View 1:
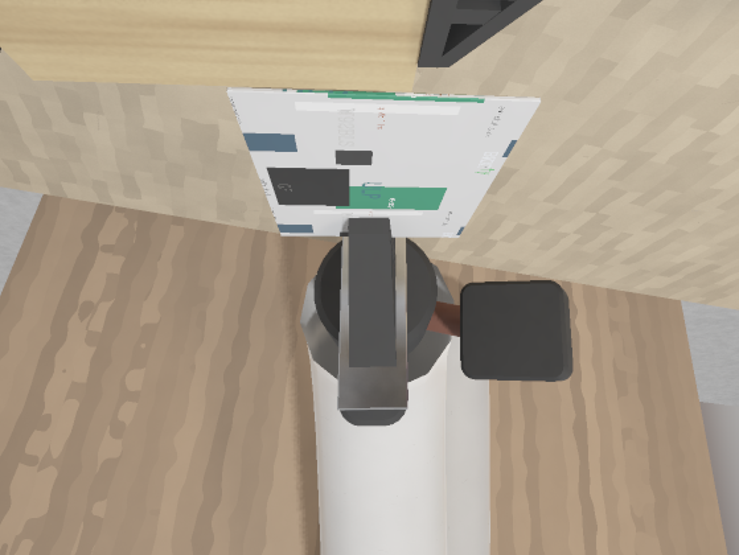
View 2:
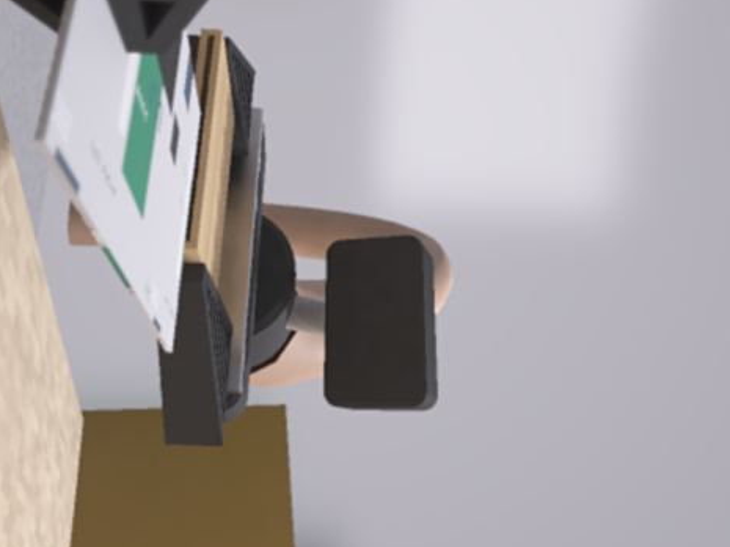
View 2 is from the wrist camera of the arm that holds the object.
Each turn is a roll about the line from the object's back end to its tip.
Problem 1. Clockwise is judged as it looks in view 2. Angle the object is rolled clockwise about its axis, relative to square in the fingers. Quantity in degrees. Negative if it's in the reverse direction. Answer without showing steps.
0
